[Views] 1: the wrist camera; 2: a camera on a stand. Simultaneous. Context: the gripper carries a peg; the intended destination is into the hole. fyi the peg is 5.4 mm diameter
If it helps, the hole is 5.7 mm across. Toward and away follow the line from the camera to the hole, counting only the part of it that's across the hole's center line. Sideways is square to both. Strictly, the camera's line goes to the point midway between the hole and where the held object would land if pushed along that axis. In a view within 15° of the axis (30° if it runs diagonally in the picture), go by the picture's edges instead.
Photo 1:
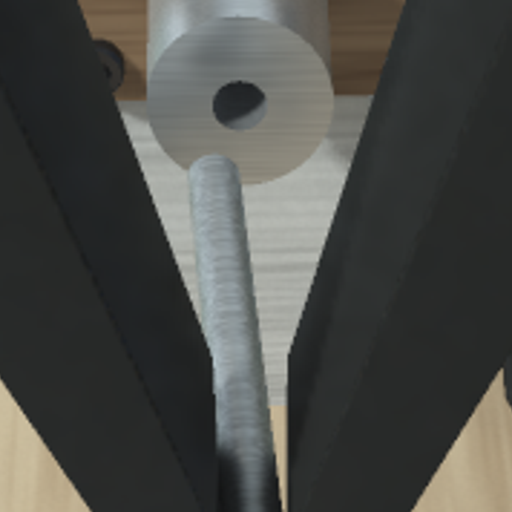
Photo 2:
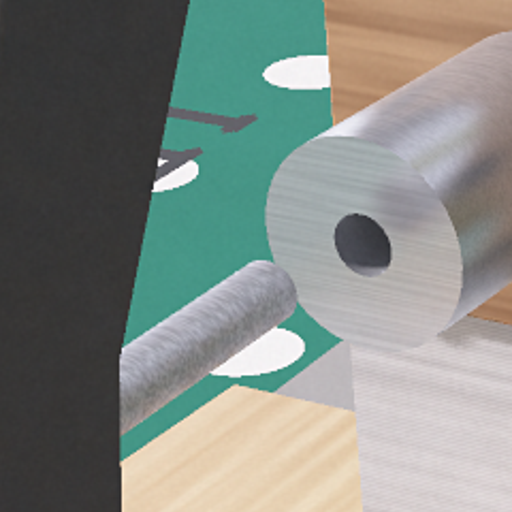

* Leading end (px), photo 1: (213, 175)
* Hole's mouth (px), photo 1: (239, 106)
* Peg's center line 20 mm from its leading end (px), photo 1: (229, 314)
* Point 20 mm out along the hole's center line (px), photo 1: (242, 242)
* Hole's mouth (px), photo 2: (362, 245)
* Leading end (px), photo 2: (270, 289)
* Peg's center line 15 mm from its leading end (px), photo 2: (171, 357)
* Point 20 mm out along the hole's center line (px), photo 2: (222, 336)
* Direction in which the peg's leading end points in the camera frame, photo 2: [0.34, -0.38, 0.86]
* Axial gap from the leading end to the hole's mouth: 9.4 mm
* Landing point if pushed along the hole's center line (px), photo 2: (334, 248)
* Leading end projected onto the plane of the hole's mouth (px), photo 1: (212, 113)

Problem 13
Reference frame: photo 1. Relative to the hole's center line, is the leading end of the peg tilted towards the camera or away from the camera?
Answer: Away

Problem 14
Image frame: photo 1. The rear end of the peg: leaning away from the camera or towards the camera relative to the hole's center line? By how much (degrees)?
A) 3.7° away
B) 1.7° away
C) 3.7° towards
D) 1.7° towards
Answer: D

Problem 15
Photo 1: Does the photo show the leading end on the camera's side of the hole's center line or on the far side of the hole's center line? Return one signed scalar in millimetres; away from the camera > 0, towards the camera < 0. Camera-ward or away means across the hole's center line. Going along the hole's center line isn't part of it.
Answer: 0.9

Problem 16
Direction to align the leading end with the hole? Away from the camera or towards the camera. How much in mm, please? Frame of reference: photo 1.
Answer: 0.9 mm towards

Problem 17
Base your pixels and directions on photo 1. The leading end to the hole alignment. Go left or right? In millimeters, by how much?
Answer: 2.8 mm right

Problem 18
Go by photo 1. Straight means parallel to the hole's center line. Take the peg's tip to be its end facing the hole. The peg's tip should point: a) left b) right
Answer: b

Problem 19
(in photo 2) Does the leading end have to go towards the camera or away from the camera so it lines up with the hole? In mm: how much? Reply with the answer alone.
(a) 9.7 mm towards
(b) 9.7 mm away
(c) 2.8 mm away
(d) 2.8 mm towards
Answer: d

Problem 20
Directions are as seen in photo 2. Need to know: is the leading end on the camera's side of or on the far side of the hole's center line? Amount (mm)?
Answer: 2.8 mm to the far side

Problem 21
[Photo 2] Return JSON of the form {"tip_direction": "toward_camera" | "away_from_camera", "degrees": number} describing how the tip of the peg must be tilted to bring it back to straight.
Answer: {"tip_direction": "toward_camera", "degrees": 4.3}

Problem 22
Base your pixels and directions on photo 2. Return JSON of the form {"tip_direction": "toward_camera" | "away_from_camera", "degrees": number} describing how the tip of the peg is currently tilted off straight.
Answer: {"tip_direction": "away_from_camera", "degrees": 4.3}
